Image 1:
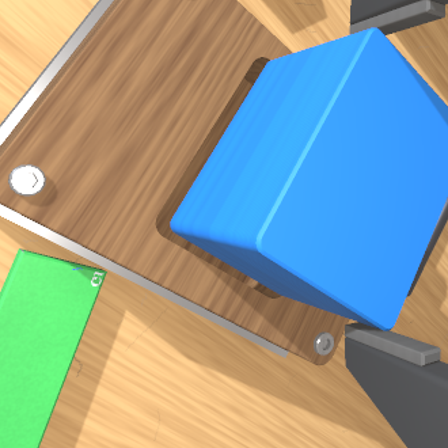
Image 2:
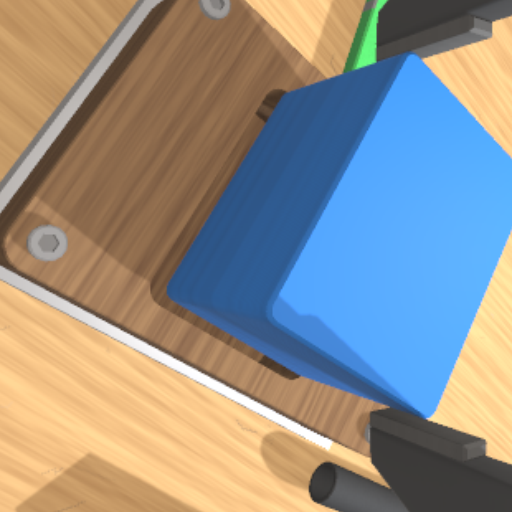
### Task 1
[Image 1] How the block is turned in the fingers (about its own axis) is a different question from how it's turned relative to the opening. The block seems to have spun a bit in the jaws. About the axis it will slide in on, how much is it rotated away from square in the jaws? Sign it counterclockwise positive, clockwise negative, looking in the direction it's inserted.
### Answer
-32°

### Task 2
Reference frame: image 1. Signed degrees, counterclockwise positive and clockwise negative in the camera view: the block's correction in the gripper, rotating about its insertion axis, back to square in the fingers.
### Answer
32°
